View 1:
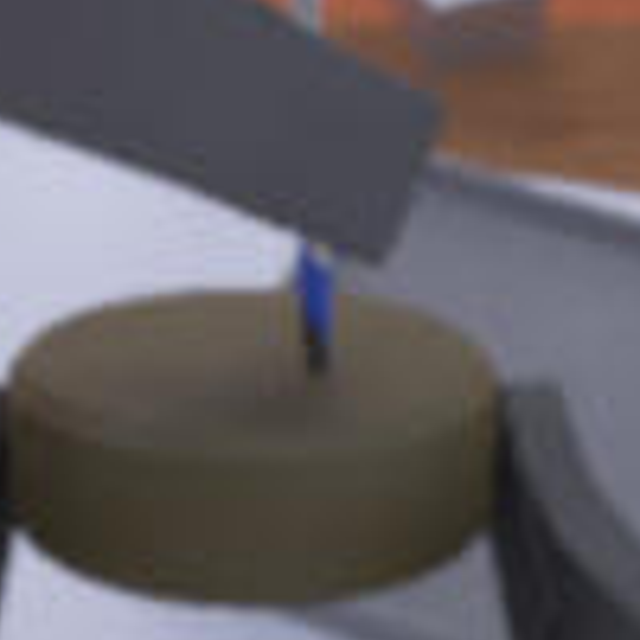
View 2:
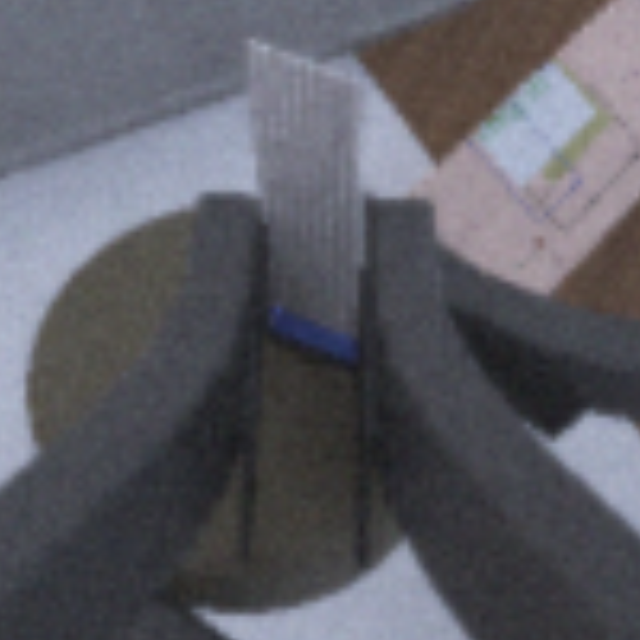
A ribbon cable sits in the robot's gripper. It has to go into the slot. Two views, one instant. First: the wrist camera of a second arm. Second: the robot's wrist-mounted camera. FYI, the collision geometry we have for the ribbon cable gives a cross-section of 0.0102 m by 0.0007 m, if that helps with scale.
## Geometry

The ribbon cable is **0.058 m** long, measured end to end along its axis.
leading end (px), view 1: (315, 356)
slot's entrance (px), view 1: (316, 354)
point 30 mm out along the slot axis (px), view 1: (319, 45)
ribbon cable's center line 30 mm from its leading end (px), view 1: (306, 36)
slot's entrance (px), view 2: (280, 338)
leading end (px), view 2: (316, 358)
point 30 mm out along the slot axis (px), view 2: (273, 201)
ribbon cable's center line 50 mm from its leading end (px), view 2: (305, 118)
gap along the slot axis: 0.002 m
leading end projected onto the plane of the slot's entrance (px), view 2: (316, 363)
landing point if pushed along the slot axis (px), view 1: (315, 372)
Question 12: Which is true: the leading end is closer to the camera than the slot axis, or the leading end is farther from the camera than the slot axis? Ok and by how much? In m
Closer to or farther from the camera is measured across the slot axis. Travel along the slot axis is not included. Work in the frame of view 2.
closer, 0.003 m
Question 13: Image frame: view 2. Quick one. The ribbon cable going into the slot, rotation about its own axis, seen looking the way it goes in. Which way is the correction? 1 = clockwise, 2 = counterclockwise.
1
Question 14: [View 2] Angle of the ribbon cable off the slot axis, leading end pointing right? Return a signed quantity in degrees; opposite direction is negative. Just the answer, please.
1
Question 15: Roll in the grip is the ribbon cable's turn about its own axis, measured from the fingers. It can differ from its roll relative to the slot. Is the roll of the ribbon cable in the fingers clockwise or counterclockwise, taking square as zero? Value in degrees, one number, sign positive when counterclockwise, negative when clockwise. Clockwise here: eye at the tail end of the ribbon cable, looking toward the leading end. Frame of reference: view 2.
-23
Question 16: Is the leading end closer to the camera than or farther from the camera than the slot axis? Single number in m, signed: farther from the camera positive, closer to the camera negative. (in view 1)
-0.005
